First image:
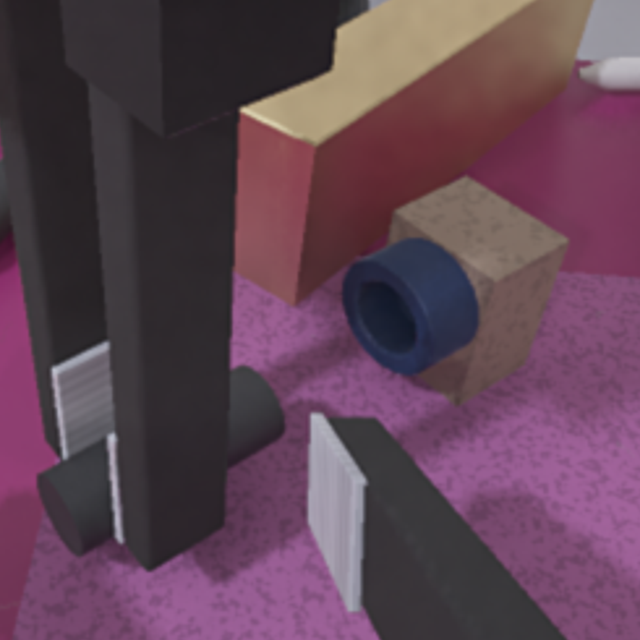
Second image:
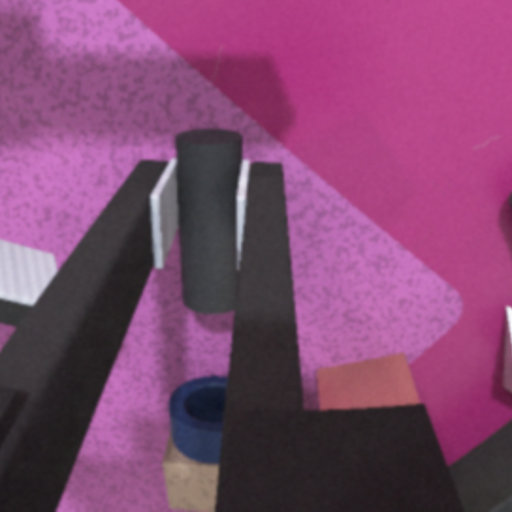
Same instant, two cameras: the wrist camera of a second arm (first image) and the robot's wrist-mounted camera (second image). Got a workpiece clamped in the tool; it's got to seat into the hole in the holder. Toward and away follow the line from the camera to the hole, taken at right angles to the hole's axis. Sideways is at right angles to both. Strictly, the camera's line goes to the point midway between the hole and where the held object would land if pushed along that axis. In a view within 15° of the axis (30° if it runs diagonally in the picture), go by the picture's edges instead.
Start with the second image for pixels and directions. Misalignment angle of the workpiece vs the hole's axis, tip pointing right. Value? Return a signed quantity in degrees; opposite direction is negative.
-0.2

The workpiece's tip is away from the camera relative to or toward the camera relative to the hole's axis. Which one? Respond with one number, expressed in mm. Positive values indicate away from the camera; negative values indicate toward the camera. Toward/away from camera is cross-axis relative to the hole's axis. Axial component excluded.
5.0

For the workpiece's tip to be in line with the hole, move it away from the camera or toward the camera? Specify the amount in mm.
5.0 mm toward
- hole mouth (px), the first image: [384, 319]
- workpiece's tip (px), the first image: [258, 402]
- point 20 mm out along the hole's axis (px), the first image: [309, 359]
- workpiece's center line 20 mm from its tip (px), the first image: [172, 451]
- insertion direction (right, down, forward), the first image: [0.83, -0.36, 0.42]
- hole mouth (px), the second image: [213, 401]
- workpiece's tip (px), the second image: [212, 298]
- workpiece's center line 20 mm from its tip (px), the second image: [210, 229]
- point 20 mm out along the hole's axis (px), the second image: [210, 345]
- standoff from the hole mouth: 31.7 mm
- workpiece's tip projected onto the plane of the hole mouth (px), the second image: [217, 390]
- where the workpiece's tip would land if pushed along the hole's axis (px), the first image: [378, 336]
